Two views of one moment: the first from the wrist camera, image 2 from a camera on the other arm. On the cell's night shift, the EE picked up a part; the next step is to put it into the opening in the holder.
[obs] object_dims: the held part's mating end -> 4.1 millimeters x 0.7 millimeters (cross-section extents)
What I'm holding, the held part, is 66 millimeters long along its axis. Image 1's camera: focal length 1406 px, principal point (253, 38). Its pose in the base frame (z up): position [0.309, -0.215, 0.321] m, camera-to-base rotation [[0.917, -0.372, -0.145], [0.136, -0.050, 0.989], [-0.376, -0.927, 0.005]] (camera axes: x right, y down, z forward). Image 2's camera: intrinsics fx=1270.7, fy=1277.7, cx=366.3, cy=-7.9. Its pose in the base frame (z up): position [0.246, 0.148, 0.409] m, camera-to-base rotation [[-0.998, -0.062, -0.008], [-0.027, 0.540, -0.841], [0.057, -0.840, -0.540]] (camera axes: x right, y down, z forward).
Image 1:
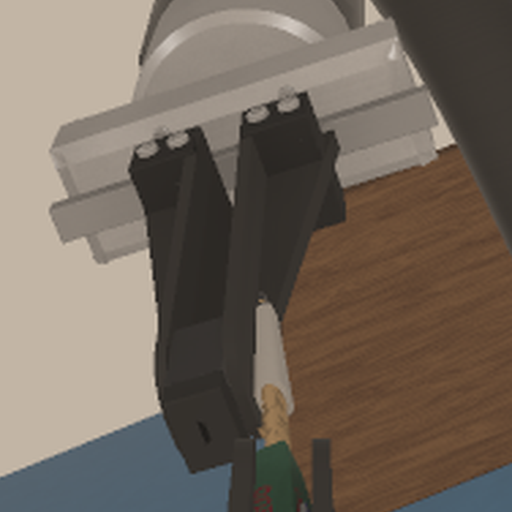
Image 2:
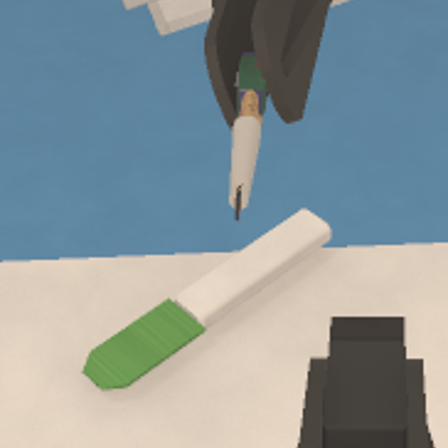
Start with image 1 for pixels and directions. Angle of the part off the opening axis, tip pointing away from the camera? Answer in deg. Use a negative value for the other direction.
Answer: 0
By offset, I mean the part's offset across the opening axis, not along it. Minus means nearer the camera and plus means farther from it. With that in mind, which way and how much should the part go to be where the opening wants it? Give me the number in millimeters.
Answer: +28 mm
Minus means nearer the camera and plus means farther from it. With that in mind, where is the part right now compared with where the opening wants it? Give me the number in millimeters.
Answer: -28 mm
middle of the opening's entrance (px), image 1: (204, 432)
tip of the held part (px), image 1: (265, 299)
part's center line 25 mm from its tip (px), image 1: (272, 381)
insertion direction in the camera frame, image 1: [0.04, -0.30, 0.95]
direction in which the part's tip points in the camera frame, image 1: [-0.03, -0.31, 0.95]
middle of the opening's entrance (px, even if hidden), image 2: (368, 359)
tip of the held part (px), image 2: (237, 211)
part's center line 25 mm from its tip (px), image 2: (245, 145)
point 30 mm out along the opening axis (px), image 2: (371, 258)
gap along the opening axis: 0.003 m
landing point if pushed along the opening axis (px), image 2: (234, 222)
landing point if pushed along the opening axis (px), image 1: (266, 289)
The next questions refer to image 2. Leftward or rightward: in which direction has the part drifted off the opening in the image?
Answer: Leftward
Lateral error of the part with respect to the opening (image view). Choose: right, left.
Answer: Left
